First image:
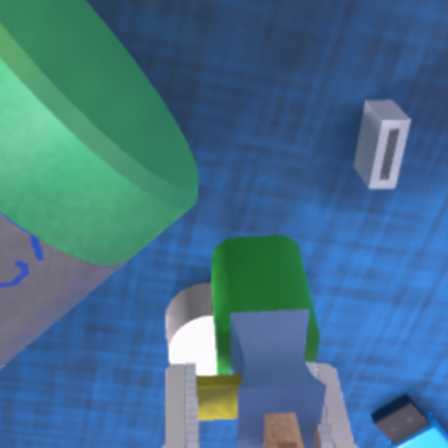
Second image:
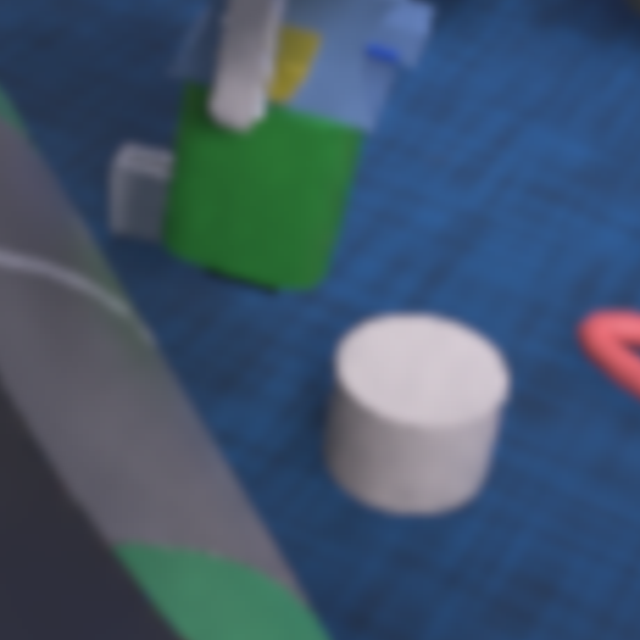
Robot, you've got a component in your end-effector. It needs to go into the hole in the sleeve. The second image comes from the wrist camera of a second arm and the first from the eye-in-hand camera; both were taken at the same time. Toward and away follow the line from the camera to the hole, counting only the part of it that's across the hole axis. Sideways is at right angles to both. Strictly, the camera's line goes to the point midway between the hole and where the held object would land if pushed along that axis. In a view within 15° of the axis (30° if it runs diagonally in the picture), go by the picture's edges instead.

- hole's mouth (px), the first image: (389, 155)

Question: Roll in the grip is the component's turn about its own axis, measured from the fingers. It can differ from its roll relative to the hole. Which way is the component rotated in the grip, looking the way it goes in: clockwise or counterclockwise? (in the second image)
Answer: counterclockwise

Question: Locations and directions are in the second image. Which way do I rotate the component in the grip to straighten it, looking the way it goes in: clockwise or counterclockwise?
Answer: clockwise

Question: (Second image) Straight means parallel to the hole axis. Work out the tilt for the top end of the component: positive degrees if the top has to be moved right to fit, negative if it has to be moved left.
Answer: -4.5°

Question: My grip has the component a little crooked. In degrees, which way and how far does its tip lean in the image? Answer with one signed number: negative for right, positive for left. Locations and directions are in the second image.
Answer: 4.5°
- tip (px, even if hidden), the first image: (251, 256)
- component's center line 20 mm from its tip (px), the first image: (260, 317)
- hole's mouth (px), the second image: (164, 165)

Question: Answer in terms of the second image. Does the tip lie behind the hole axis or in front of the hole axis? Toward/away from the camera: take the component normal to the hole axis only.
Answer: in front

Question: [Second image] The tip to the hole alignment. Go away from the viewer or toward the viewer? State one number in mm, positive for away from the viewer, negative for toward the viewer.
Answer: 31
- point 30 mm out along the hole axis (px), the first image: (445, 225)

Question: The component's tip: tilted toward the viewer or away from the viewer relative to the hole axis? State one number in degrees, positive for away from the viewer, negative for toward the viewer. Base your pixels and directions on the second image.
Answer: 4.9
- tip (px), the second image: (241, 281)

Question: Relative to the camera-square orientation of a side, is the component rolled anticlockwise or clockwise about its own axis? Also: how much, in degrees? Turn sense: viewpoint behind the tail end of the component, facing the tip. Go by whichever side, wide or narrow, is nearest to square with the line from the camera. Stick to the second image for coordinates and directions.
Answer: Unclear from this view: probably between 33.0 deg clockwise and 1.0 deg anticlockwise. I'd look again from closer, or from another side.

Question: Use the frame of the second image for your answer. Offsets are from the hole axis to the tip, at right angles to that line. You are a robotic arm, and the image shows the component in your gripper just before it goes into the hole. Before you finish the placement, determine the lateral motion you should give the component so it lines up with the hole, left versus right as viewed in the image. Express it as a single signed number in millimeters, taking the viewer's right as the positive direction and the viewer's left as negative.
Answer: -12 mm
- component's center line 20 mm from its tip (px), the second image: (266, 157)
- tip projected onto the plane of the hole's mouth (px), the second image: (239, 301)

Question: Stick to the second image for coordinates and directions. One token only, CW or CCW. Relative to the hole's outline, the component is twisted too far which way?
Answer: CCW
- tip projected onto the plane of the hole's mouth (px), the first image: (249, 248)
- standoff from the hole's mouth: 3 mm

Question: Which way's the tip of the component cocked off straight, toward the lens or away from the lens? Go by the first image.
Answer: Toward

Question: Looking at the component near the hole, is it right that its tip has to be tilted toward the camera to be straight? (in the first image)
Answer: No

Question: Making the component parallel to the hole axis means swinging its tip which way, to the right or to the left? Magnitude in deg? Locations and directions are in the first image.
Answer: left, 5.9 deg

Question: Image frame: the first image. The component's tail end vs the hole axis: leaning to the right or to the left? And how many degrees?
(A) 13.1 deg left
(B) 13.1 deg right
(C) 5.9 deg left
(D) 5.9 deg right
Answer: C
